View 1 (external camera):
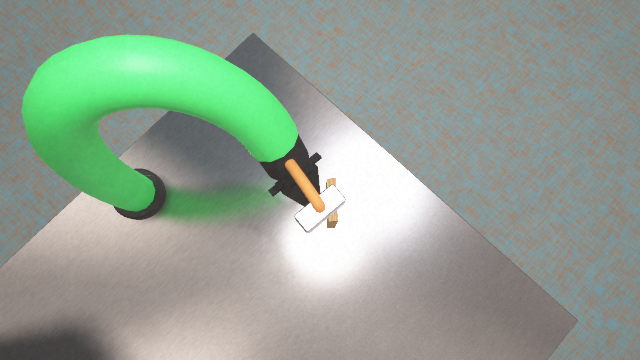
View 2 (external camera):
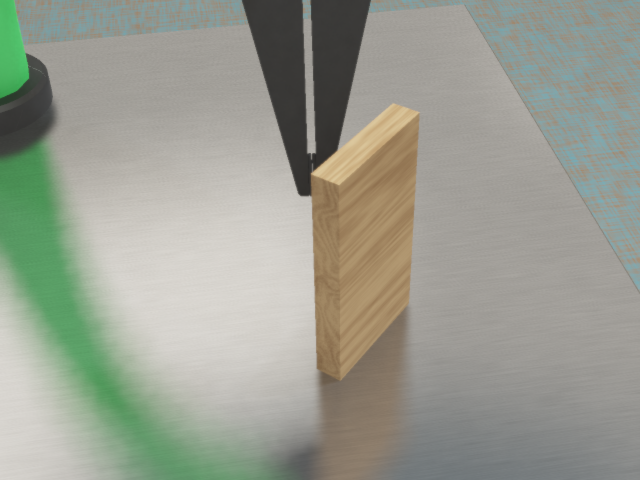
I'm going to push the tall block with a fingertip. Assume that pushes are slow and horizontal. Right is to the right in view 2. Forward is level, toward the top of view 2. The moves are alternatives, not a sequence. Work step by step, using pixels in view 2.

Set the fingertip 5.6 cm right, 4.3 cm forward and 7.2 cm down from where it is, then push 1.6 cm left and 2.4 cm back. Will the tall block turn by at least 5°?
Center of mass: (365, 246)
Path: (420, 252) to (393, 283)
The line of the push goes through the center of mass.
That leaves almost no lever to turn it.
Answer: No

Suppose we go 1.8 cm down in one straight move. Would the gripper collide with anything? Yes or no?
Path of the gripper's tip: (313, 195) to (314, 226)
Height above the table: 8.7 cm to 6.8 cm
Nothing is in the way.
Answer: No
